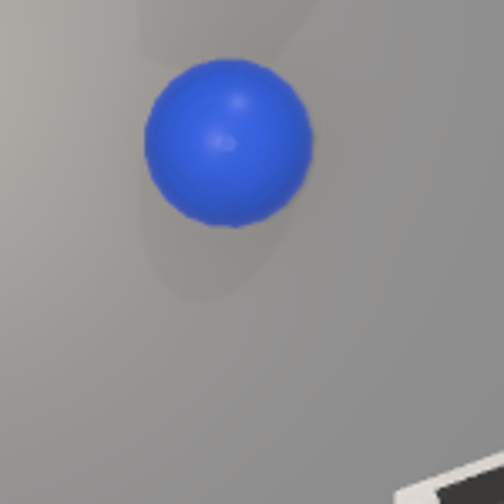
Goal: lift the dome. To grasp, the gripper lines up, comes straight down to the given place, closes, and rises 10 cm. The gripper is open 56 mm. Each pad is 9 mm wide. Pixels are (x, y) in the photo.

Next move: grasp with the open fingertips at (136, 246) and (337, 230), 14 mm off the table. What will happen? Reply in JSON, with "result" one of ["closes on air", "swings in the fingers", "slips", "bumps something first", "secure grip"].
{"result": "closes on air"}
